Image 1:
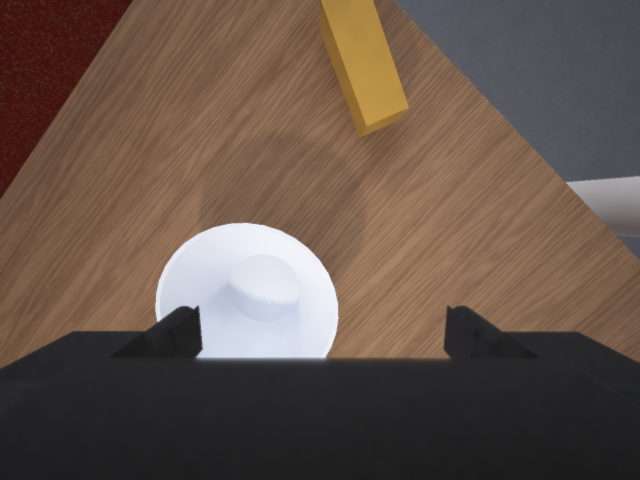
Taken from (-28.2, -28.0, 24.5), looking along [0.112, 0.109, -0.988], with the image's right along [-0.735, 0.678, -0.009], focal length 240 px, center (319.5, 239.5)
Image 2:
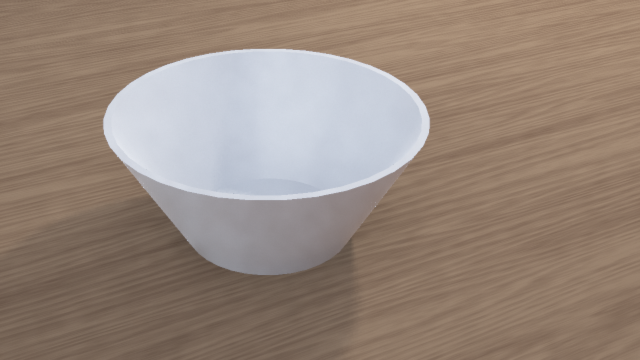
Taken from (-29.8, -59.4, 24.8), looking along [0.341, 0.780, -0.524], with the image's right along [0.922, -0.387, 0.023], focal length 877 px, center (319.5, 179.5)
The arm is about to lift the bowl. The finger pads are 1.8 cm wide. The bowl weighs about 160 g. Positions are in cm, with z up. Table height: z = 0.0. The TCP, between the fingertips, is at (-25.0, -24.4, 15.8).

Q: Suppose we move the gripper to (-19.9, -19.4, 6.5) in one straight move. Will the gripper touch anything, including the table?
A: No.

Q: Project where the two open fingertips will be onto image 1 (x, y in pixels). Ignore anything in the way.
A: (260, 349) and (377, 349)

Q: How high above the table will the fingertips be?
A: 6.5 cm

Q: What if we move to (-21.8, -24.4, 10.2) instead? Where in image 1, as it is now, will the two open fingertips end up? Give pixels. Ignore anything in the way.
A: (210, 313) and (360, 313)

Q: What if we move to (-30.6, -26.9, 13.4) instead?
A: (271, 183) and (483, 182)
